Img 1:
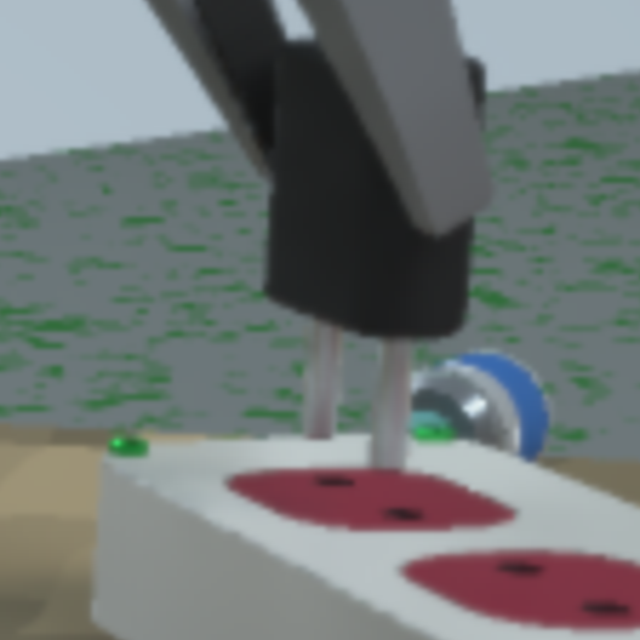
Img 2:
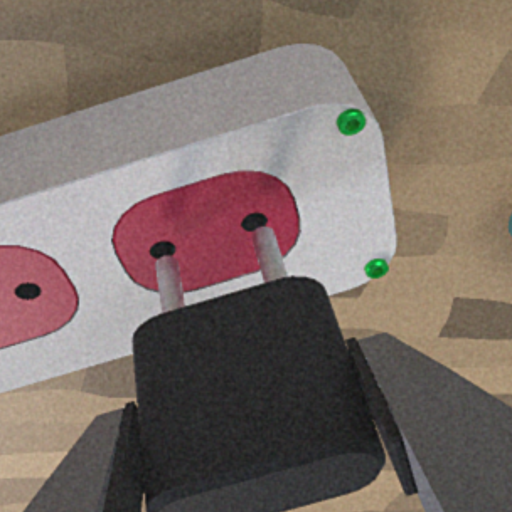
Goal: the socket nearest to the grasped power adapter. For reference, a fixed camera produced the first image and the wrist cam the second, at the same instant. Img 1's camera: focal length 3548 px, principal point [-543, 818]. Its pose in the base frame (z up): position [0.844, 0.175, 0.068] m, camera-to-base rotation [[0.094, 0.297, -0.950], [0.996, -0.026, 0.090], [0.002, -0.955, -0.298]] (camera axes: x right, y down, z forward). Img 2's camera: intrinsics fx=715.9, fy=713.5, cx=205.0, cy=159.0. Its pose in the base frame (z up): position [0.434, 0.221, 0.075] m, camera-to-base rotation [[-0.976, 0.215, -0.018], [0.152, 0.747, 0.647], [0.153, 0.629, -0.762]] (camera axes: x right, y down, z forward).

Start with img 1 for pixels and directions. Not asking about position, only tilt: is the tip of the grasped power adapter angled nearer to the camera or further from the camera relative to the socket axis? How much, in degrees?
0 degrees
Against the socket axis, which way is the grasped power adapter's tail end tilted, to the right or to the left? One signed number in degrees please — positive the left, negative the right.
0
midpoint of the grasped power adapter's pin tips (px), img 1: [351, 453]
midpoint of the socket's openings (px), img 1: [368, 497]
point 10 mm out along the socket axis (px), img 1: [374, 416]
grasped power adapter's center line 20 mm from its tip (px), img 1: [363, 288]
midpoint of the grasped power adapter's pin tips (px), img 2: [214, 247]
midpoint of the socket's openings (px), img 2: [208, 236]
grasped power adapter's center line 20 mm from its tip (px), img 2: [232, 332]
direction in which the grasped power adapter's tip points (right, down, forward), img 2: [-0.15, -0.63, 0.77]
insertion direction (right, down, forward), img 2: [-0.15, -0.63, 0.76]
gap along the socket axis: 5.3 mm
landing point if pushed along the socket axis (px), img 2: [209, 227]
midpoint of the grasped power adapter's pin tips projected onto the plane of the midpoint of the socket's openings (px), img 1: [348, 496]
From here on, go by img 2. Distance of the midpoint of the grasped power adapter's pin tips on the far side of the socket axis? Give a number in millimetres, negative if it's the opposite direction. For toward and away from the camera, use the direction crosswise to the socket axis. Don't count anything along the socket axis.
-2.2
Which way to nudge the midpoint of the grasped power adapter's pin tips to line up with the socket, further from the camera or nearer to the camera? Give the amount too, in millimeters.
2.2 mm further
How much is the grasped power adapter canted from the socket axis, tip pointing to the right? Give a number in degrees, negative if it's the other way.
0
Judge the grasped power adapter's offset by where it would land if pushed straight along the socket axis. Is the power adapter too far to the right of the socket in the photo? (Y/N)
Y
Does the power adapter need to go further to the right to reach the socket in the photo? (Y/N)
N
